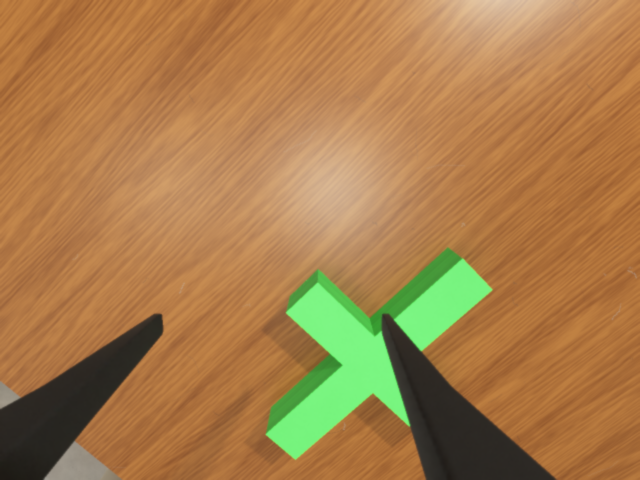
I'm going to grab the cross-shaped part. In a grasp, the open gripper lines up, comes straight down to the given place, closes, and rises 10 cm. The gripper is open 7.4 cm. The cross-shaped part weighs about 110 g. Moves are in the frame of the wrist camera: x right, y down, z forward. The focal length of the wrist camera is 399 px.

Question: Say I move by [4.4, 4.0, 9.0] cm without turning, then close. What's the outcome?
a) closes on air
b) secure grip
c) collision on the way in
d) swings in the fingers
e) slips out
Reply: b
